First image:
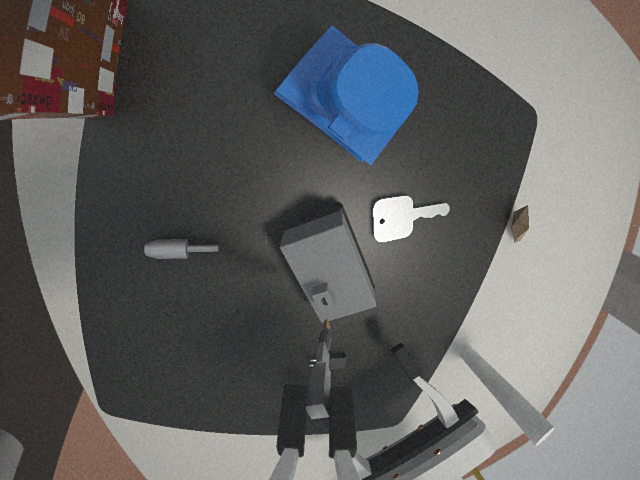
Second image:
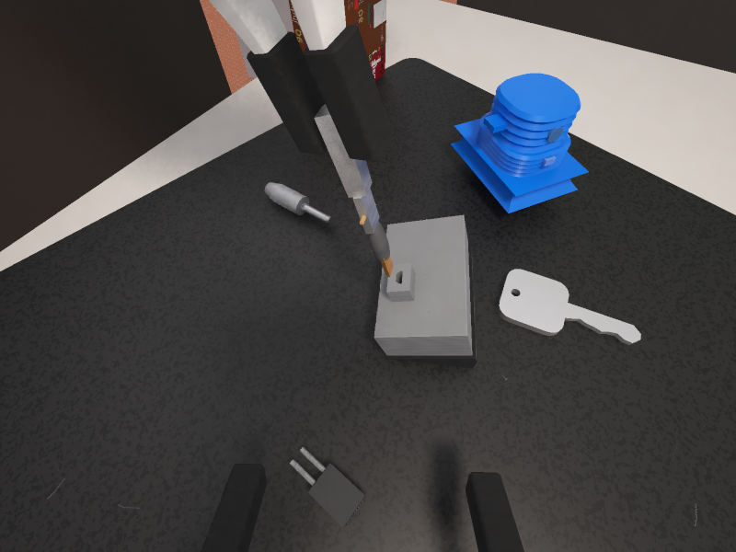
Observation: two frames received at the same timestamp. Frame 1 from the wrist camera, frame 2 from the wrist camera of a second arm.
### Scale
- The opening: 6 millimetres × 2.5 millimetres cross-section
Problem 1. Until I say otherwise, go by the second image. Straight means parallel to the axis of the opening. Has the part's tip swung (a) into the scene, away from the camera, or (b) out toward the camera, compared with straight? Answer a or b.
b
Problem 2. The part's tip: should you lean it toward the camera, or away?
away
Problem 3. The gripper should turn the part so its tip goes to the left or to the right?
So the tip goes to the right.
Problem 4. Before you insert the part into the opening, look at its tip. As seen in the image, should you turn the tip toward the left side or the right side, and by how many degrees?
The right side, 5 degrees
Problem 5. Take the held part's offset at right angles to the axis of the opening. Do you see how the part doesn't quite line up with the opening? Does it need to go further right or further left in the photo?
It needs to go further right.
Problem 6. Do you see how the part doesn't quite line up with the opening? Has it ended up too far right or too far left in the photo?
It's ended up too far left.
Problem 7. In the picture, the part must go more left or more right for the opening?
More right
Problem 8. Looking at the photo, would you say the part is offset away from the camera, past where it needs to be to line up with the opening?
No
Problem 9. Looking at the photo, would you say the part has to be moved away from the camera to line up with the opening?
Yes
